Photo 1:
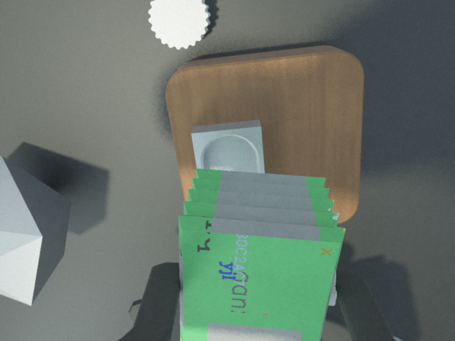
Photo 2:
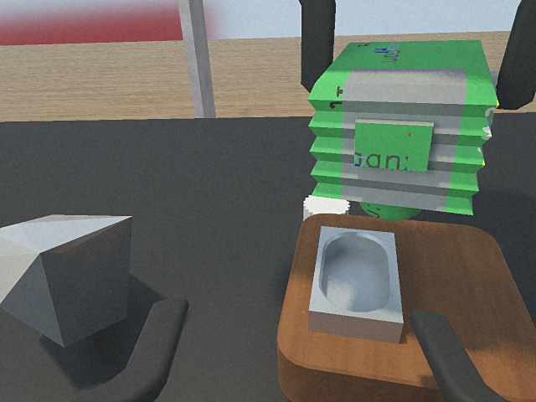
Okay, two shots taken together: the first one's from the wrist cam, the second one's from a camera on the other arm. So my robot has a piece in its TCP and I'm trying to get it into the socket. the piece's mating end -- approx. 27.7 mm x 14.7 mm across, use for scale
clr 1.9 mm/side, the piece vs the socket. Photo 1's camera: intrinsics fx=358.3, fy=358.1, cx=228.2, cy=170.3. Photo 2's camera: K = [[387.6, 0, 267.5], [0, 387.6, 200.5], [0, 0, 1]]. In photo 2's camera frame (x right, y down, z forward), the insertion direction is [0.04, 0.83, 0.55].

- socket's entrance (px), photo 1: (231, 179)
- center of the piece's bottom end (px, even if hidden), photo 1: (254, 218)
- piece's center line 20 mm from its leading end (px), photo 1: (254, 266)
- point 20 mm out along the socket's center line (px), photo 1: (231, 208)
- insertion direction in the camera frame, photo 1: [0.01, -0.41, 0.91]
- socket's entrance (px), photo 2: (356, 267)
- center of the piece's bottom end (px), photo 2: (393, 189)
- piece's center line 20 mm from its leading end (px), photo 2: (400, 111)
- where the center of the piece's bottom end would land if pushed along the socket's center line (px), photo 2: (379, 270)
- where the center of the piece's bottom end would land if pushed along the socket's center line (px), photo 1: (250, 177)
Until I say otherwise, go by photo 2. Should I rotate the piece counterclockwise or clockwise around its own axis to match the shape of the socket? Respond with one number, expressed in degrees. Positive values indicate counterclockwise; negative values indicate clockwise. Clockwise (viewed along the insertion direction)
9
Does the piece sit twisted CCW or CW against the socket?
It sits twisted 9° CW.
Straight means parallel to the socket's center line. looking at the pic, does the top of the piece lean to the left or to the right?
left
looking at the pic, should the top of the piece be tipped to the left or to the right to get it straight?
right
